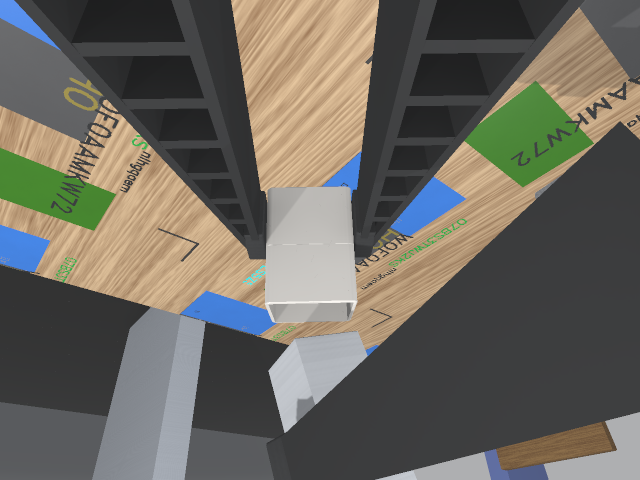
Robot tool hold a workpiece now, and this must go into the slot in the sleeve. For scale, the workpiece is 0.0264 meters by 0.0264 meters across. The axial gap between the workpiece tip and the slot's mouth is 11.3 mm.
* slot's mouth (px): [311, 313]
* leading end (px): [312, 350]
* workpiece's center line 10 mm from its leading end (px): [320, 375]
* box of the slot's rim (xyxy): [268, 302, 353, 322]
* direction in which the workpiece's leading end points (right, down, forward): [-0.31, -0.79, 0.53]
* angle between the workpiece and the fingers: 90 degrees
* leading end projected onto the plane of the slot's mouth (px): [311, 320]
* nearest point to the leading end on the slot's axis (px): [311, 345]
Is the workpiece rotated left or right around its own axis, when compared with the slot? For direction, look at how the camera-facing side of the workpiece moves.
right
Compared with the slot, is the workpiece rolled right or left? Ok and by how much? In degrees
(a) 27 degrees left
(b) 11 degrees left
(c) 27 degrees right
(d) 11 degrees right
c
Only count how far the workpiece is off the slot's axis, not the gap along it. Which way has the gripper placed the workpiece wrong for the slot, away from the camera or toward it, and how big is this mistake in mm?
Away from the camera, 12 mm.
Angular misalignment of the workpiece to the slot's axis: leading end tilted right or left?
left
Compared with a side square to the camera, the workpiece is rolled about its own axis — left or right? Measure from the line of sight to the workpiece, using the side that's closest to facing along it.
right
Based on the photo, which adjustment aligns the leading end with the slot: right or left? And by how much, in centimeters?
0.0 cm
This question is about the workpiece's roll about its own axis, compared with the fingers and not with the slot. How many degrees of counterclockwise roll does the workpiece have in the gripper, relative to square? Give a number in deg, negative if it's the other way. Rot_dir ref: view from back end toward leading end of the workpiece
21
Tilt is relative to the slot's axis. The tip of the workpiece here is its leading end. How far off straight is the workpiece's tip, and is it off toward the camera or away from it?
11°, away from the camera
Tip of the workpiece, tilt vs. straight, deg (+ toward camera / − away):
-11°
